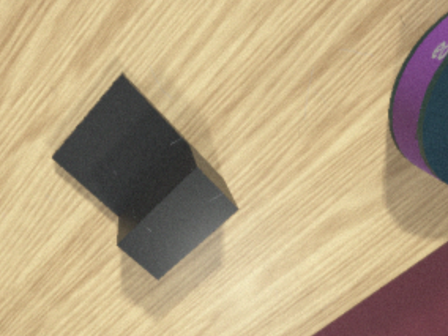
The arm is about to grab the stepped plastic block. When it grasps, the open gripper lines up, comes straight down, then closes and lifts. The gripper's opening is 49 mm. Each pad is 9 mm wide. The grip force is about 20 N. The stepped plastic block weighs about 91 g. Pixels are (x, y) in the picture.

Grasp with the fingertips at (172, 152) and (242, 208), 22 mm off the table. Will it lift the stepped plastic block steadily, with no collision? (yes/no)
yes
